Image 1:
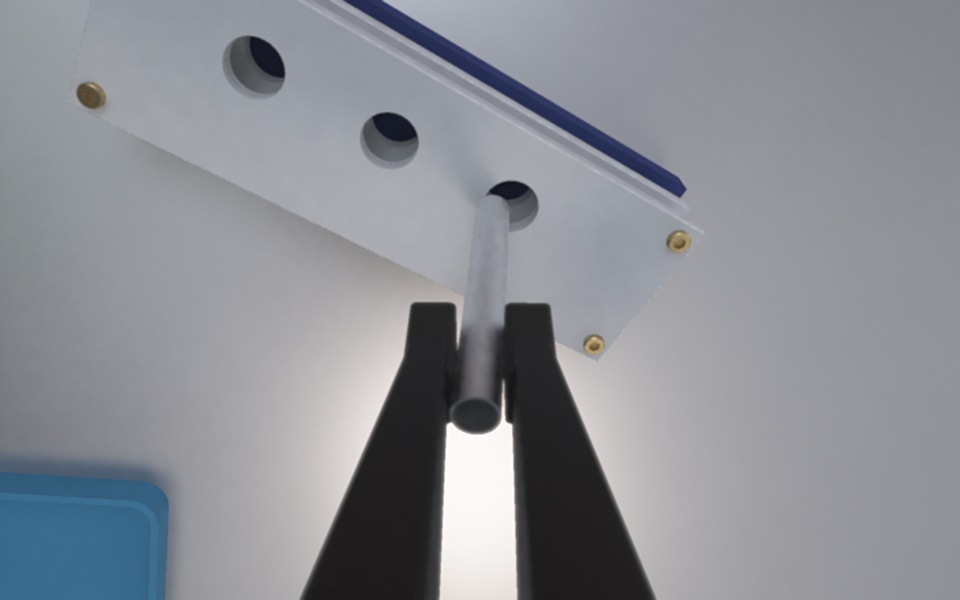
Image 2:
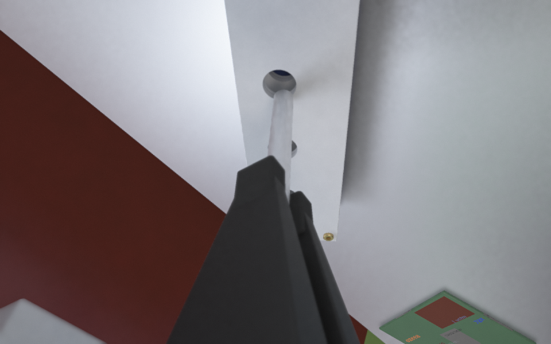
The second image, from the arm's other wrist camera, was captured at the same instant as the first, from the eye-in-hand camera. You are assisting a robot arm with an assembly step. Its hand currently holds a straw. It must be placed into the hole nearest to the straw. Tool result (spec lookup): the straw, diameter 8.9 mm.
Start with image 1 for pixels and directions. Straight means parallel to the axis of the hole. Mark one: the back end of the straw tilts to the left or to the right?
left
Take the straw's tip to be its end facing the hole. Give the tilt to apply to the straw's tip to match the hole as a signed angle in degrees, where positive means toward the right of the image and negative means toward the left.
-3°
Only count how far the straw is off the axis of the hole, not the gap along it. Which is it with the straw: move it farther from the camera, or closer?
Move it farther from the camera, 0.9 mm.
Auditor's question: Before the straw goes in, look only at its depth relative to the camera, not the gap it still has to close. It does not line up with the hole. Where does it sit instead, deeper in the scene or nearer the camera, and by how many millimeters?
Nearer the camera, 0.9 mm
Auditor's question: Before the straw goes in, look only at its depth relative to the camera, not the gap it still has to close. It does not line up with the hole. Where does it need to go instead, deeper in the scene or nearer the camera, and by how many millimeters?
Deeper in the scene, 0.9 mm
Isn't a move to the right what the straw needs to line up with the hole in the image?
Yes
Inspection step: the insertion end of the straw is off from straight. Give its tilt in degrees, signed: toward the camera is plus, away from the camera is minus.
2°
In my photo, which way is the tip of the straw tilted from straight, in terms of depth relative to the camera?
Toward the camera
